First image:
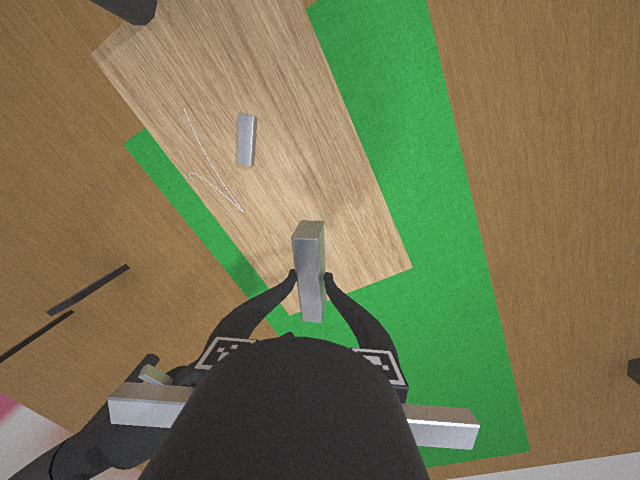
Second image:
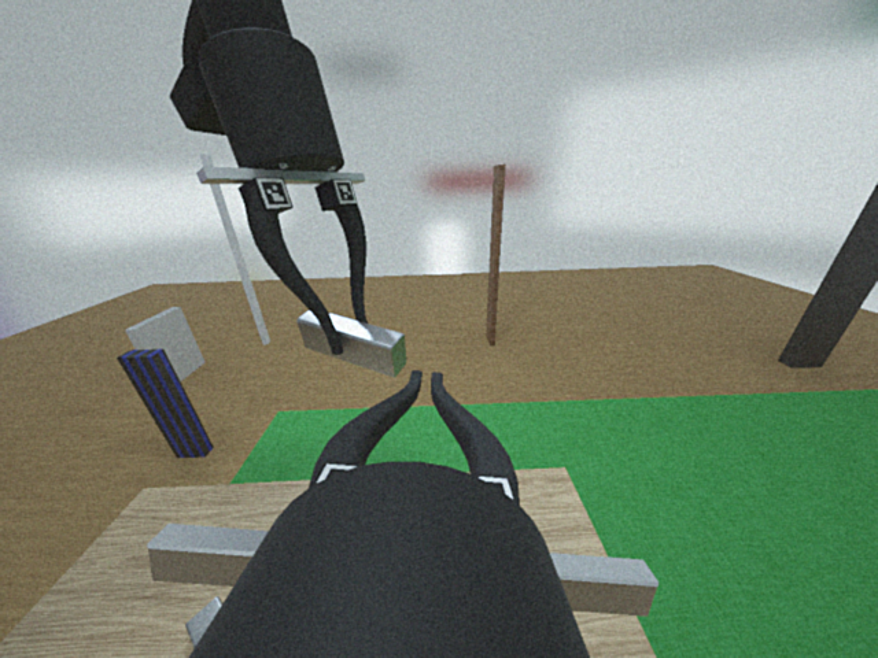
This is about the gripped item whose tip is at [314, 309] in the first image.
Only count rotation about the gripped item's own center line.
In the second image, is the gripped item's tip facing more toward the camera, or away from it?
Toward
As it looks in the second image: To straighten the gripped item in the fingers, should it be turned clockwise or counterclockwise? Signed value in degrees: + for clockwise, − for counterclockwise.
8
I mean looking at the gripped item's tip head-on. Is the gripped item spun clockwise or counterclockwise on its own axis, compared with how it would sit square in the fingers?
Counterclockwise
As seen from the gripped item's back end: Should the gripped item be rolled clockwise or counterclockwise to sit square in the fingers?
Counterclockwise
